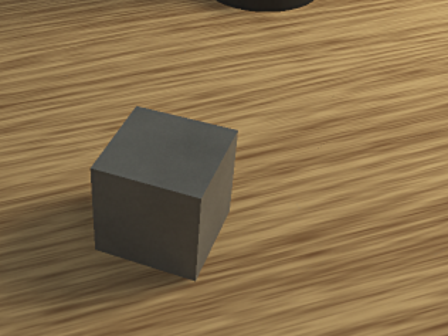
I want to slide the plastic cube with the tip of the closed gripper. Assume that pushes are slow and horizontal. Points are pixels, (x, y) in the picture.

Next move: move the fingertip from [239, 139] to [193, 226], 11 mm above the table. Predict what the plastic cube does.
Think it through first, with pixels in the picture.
In the picture, it goes mostly down.
The center of mass is at [165, 191]. Projected to the push's height, it's at [164, 213].
The push's line passes right of the center of mass.
Pushing down, right of the center of mass, turns it clockwise.
Answer: It slides, and turns clockwise by about 40° (seen from above).
